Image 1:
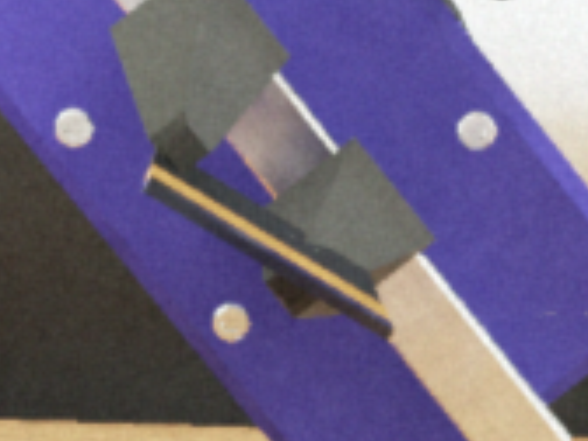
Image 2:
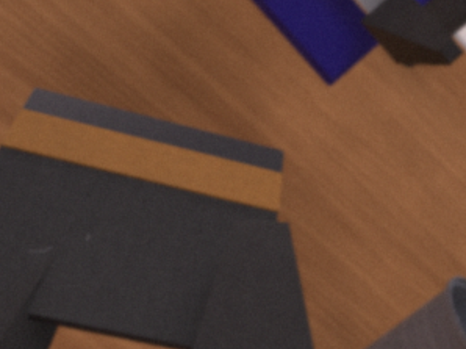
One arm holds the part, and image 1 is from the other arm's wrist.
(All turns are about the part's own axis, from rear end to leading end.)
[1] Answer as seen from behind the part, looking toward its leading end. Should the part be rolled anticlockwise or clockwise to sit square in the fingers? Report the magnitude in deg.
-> anticlockwise, 19°

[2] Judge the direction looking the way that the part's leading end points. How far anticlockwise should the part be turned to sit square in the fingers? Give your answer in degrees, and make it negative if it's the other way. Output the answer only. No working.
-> 19

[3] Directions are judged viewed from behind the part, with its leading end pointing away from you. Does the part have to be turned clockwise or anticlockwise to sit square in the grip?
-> anticlockwise

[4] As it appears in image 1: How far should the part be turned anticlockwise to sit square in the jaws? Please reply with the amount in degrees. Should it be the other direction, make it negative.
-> -19
